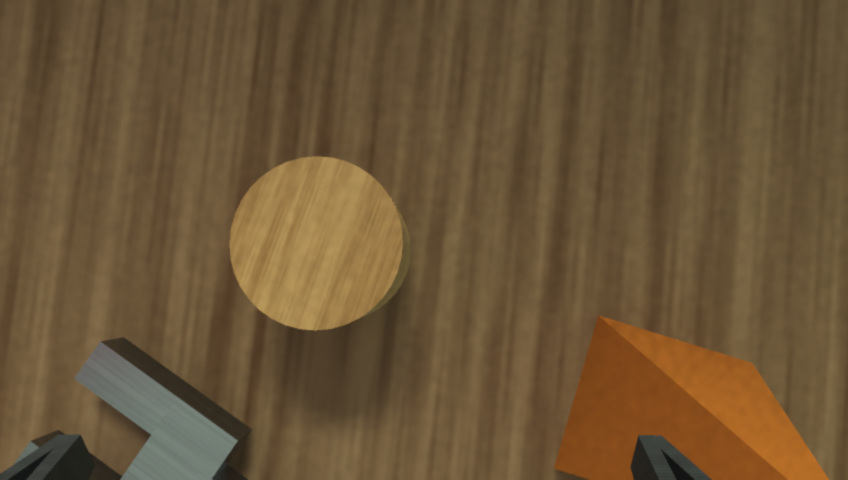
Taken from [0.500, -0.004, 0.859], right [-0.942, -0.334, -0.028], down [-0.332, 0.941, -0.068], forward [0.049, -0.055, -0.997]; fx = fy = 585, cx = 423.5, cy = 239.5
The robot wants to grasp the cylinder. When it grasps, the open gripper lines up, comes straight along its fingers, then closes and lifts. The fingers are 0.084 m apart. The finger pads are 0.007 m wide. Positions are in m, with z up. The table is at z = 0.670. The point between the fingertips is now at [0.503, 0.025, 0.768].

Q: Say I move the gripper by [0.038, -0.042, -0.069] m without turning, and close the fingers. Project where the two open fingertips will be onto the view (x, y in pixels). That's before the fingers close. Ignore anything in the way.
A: [166, 187] and [467, 184]

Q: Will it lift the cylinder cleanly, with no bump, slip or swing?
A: Yes.
